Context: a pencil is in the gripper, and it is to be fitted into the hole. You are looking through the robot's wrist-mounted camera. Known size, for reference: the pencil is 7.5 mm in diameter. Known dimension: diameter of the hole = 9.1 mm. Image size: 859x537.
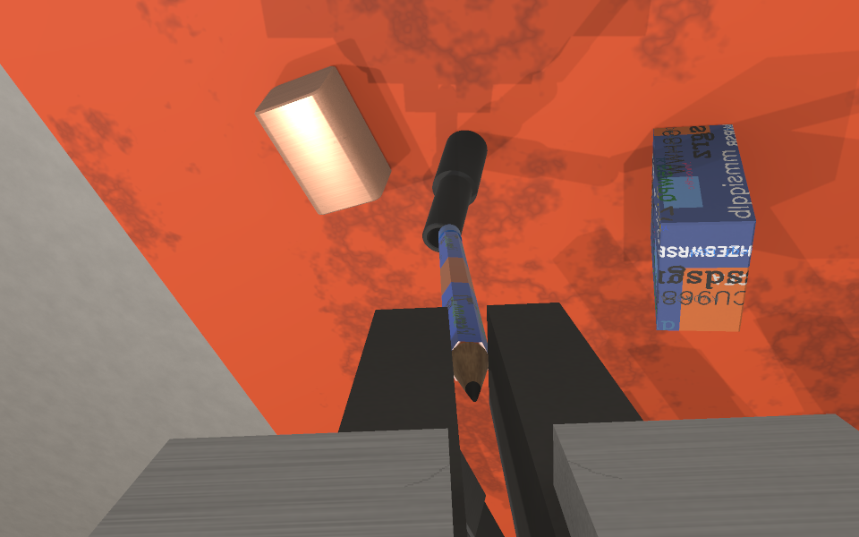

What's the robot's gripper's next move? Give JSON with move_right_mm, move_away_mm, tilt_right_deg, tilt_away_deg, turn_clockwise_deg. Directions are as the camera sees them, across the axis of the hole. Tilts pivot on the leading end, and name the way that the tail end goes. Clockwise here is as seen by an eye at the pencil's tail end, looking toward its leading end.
{"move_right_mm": -2.4, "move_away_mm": 4.1, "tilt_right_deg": -3, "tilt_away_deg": 32, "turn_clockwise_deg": 0}

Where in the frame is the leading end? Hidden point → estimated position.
[449, 234]

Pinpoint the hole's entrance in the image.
[440, 239]

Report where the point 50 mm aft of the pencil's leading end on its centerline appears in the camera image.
[453, 263]

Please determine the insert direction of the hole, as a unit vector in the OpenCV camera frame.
[0.19, -0.65, 0.74]

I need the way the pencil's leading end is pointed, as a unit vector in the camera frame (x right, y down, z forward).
[0.00, -0.20, 0.98]

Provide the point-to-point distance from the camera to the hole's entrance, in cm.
24.4 cm

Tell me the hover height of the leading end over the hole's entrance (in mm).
1.6 mm

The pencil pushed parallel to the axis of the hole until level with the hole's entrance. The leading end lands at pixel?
[450, 232]

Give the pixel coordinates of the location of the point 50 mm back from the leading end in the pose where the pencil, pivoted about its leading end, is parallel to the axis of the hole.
[419, 343]

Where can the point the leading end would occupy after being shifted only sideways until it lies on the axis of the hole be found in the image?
[439, 241]

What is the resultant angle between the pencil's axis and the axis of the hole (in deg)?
32 deg
